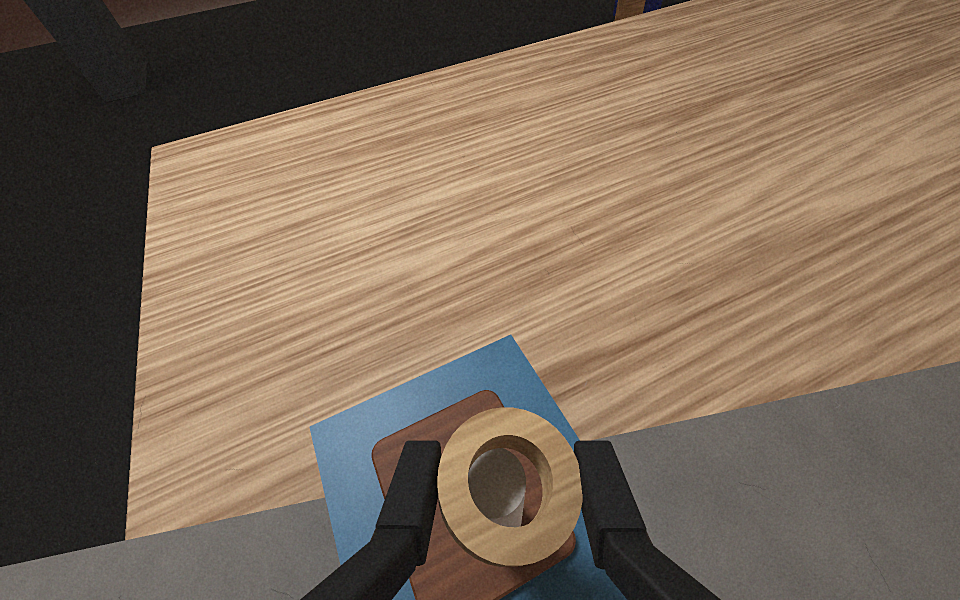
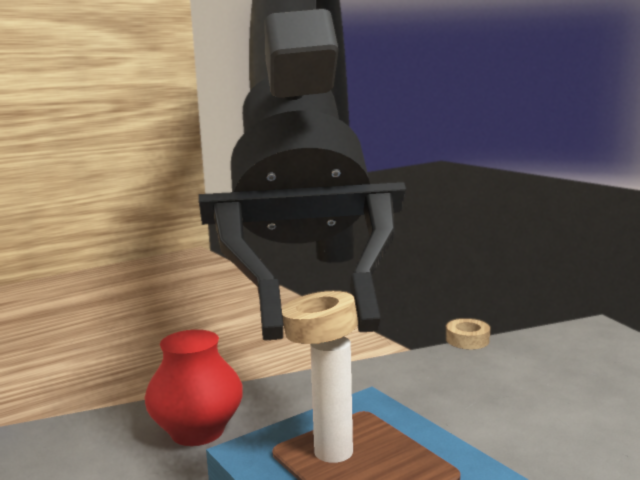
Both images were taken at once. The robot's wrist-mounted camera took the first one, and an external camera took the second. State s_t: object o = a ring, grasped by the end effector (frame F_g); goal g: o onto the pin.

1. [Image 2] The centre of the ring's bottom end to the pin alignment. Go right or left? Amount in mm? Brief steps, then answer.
Leading end at [321, 328], pin at [330, 342]
Gap along the axis ≈ 6.1 mm
Pushed straight on, it lands at [322, 340]
Its miss has a component of 8.0 px left
Scale that way ≈ 2.09 px/mm
Offset = 8.0 / 2.09 = 3.8 mm
Answer: Right, 3.8 mm

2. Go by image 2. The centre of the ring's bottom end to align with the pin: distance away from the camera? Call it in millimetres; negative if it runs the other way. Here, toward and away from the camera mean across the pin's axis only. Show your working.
Image 2: leading end at [321, 328], pin at [330, 342]
Image 1: leading end at [504, 487], pin at [492, 480]
Let g be the gap along the axis, d the offset away from image 2's camera, and s the offset to the right in image 2
s ≈ -3.8 mm
In image 2 it looks 6.7 mm out along the axis: 0.91 g + 0.41 d = 6.7
In image 1 it looks -2.2 mm out along the axis: 0.23 g - 0.94 d + 0.27 s = -2.2
Solving: g = 6.1 mm, d = 2.7 mm
Answer: -2.7

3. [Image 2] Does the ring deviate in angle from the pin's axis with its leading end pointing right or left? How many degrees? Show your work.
Leading end at [321, 328]
10 mm back along its center line: [318, 309]
If it were straight, that would be at [321, 309]
The difference has a component of 3.0 px left
At about 2.1 px/mm, that's 3.0 / 2.1 = 1.4 mm
Its rear end leans asin(1.4 / 10) = 8° that way, so its leading end points right
Answer: Right, 8 deg
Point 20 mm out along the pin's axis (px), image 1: [489, 460]
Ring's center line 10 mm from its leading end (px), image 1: [509, 480]
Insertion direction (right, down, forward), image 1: [0.06, 0.61, 0.79]
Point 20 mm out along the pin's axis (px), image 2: [329, 303]
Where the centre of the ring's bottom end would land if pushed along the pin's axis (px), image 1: [504, 493]

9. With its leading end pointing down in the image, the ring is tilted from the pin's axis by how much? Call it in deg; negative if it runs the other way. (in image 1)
-2

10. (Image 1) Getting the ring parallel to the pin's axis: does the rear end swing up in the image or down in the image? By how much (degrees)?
Up, 2 deg

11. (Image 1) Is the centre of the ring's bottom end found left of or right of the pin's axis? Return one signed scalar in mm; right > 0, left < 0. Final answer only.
+3.4

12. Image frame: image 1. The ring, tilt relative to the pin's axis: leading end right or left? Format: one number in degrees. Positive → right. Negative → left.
-8
